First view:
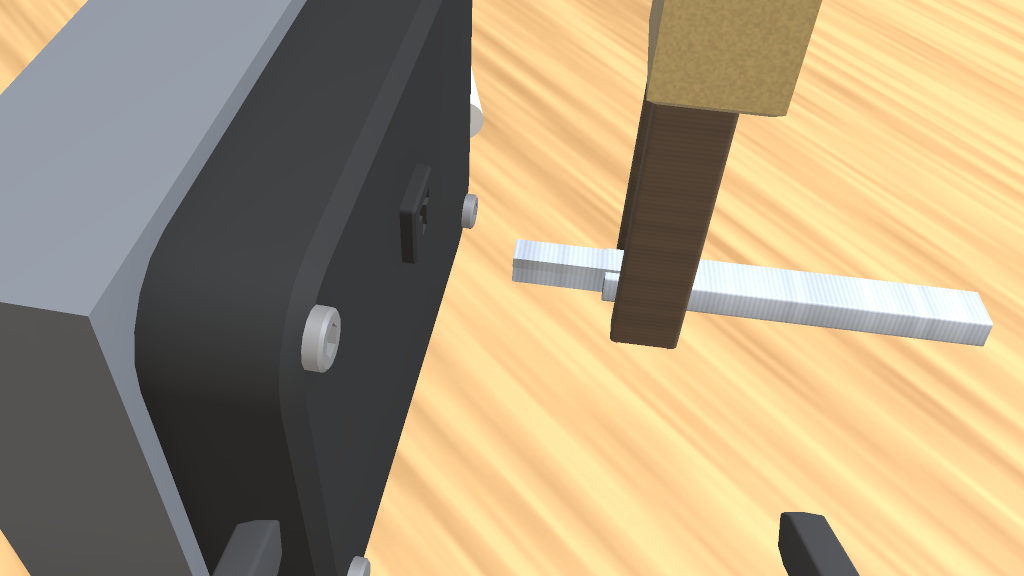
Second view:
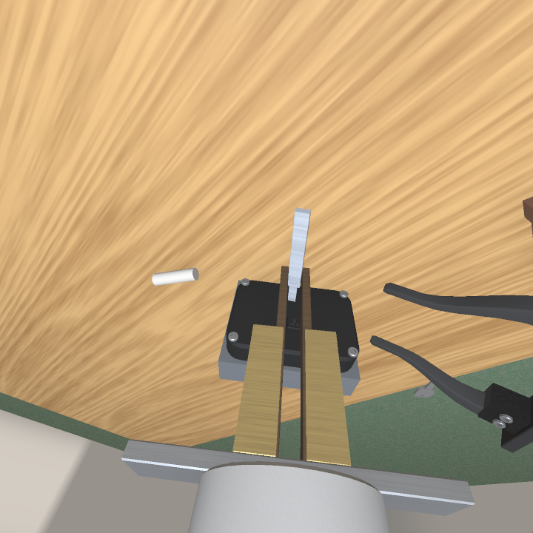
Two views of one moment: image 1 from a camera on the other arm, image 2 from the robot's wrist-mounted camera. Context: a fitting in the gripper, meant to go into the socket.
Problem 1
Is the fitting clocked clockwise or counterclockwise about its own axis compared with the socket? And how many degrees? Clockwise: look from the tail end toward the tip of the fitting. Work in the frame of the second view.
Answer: Clockwise, 11°
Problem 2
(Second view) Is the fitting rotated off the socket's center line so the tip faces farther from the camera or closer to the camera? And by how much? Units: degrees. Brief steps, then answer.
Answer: If it were straight, the fitting would be seen about 43° from end-on
It's seen about 43° from end-on
Its tail end leans 43 - 43 = 0°
Final answer: 0°
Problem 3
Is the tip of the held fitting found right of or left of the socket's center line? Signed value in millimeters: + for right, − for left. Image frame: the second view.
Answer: -4.9
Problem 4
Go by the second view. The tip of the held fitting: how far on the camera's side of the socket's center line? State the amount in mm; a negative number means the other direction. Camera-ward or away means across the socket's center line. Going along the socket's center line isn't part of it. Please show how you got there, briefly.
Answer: The second view: tip at (292, 298), socket at (294, 322)
The first view: tip at (513, 263), socket at (424, 215)
Let g be the gap along the axis, d the offset away from the second view's camera, and s the offset to the right in the second view
s ≈ -4.9 mm
In the second view it looks 14.5 mm out along the axis: 0.62 g + 0.78 d + 0.02 s = 14.5
In the first view it looks 13.3 mm out along the axis: 0.98 g + 0.1 d - 0.15 s = 13.3
Solving: g = 11.9 mm, d = 9.3 mm
Final answer: -9.3
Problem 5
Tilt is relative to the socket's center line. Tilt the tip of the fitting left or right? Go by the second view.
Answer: Left
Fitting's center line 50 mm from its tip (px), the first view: (872, 306)
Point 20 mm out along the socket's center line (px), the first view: (574, 237)
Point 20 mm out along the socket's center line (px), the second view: (299, 302)
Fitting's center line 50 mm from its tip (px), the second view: (300, 235)
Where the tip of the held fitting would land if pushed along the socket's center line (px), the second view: (289, 309)
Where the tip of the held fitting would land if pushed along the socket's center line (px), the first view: (431, 250)
